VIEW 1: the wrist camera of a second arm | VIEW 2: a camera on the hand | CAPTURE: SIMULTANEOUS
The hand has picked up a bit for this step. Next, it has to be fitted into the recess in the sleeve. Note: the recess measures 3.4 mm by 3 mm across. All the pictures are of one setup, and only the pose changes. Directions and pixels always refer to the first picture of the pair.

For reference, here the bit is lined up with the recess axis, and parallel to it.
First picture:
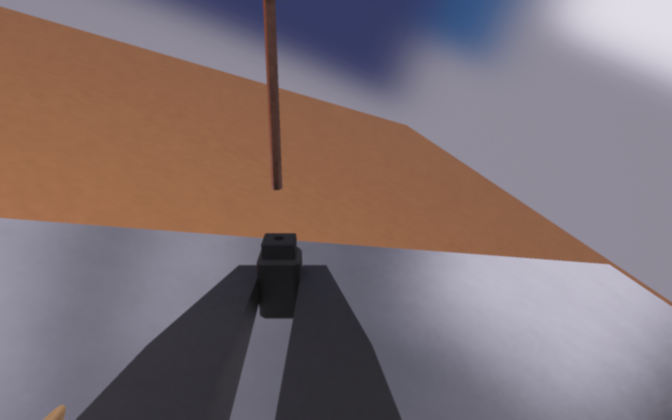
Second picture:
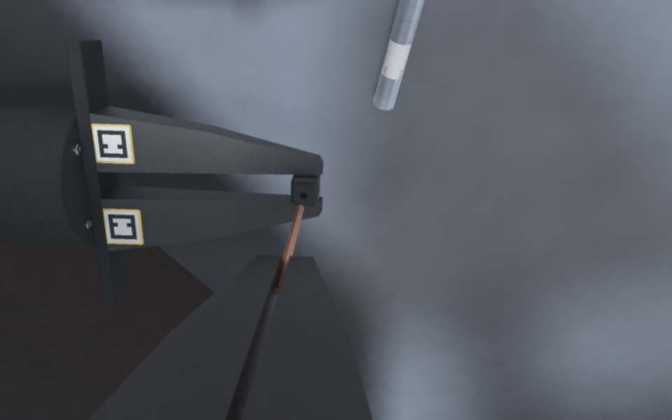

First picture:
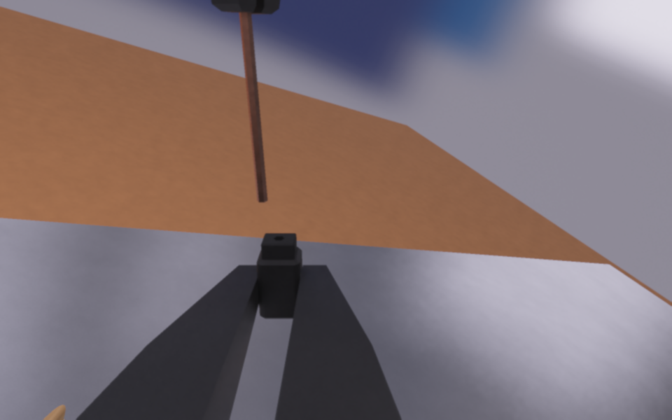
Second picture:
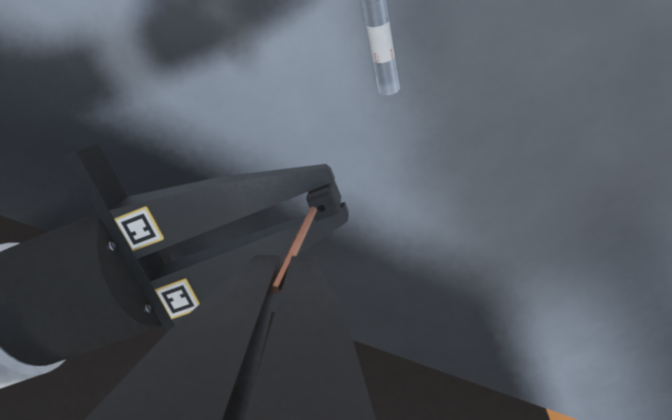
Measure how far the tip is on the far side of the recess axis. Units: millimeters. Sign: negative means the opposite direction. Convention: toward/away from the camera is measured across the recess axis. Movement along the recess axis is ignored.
-0.4
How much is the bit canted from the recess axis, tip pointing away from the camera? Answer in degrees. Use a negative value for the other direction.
2.5
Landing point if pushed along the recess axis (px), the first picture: (264, 239)

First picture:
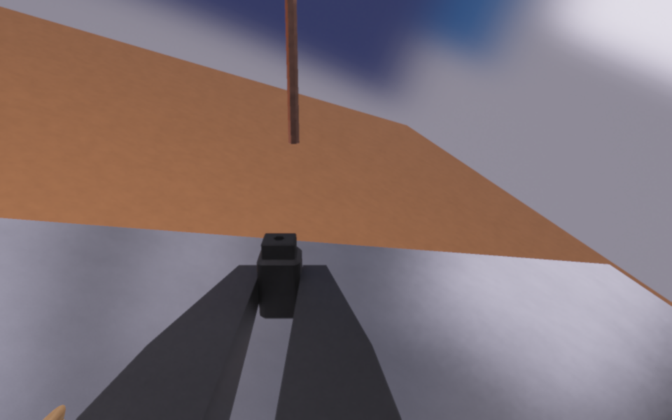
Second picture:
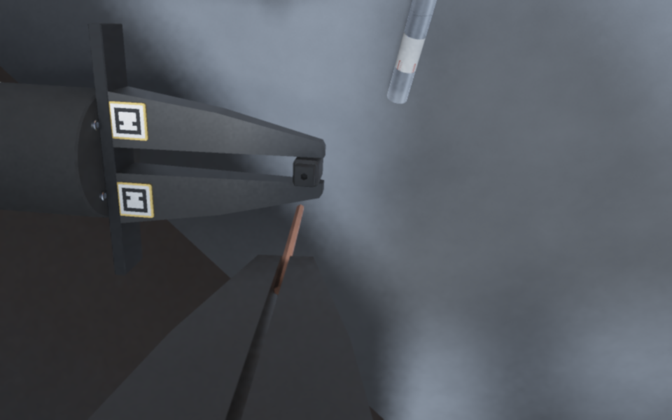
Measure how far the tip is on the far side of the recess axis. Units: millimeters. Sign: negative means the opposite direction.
2.4
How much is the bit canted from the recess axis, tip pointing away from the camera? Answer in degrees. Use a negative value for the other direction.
-3.9
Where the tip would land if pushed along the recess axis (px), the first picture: (296, 234)
